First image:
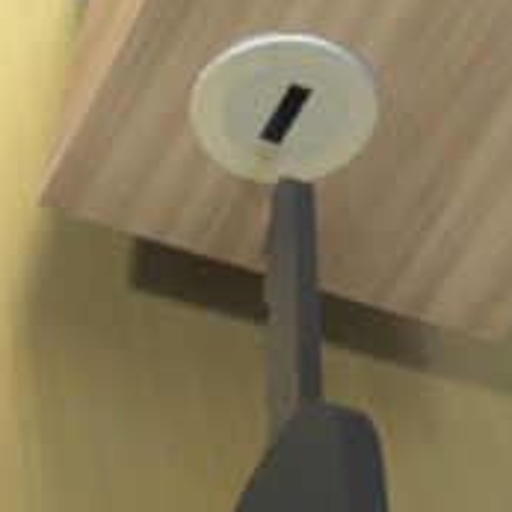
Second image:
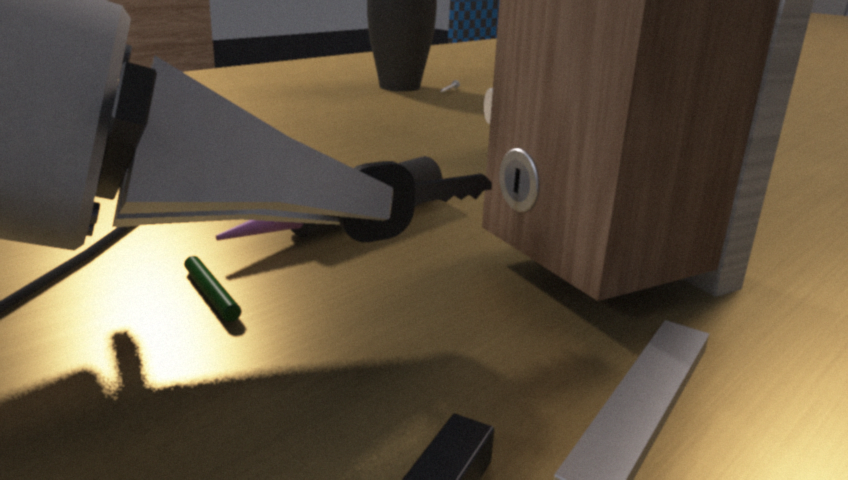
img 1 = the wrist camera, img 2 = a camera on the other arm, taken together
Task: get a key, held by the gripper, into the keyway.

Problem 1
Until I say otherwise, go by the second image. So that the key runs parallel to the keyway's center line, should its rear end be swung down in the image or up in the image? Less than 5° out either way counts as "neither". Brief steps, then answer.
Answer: Tip at (490, 185)
30 mm back along its center line: (407, 197)
If it were straight, that would be at (406, 197)
The difference has a component of 0.1 px down in the image
At about 3.35 px/mm, that's 0.1 / 3.35 = 0.0 mm
Its rear end leans asin(0.0 / 30) = 0° that way
Answer: neither
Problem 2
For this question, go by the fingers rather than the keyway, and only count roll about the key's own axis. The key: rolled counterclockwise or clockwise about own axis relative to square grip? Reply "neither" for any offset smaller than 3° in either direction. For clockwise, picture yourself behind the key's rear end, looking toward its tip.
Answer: Clockwise
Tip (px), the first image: (286, 186)
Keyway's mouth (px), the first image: (285, 114)
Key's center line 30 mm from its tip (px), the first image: (289, 473)
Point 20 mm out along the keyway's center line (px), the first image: (286, 260)
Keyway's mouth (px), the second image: (517, 180)
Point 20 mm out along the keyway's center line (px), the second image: (465, 188)
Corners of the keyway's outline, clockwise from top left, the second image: (515, 167), (520, 169), (518, 194), (513, 191)
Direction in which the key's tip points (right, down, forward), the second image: [0.87, -0.16, 0.46]
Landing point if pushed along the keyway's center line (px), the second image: (517, 181)
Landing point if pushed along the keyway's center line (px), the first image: (285, 114)
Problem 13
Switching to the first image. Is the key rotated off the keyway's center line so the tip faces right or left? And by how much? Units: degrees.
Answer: 0°
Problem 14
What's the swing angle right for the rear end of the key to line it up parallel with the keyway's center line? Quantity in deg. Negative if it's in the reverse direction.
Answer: 0
